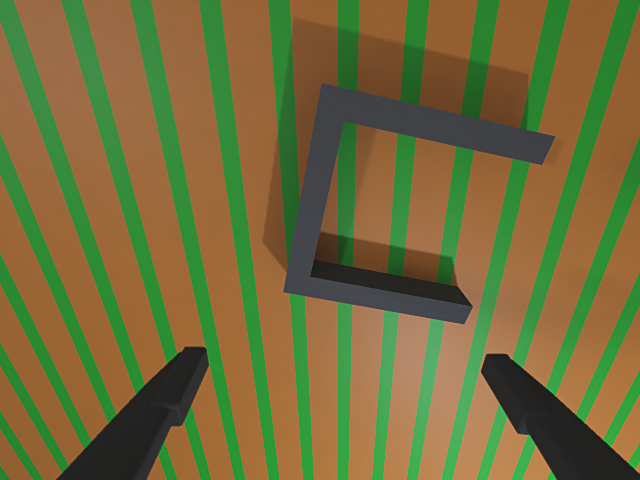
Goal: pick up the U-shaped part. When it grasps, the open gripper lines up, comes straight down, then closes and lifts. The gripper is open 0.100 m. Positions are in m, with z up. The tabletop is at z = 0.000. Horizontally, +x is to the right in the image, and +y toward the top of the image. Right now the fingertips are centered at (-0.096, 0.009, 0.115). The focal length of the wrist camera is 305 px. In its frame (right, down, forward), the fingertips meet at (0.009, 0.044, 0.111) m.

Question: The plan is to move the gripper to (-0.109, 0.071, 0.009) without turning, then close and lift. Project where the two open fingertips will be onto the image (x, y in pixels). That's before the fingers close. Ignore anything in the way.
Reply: (232, 145) and (398, 148)

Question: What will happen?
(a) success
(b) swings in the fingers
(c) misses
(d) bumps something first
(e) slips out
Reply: a

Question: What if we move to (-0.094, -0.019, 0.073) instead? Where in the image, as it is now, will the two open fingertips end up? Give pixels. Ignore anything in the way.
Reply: (247, 337) and (437, 342)

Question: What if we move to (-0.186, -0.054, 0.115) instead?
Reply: (28, 462) and (251, 467)

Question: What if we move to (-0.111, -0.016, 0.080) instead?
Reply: (210, 340) and (408, 345)

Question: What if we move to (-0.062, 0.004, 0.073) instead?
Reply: (306, 300) and (508, 305)

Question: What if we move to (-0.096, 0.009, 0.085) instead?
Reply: (231, 307) and (451, 312)

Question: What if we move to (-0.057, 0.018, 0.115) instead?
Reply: (315, 337) and (600, 344)
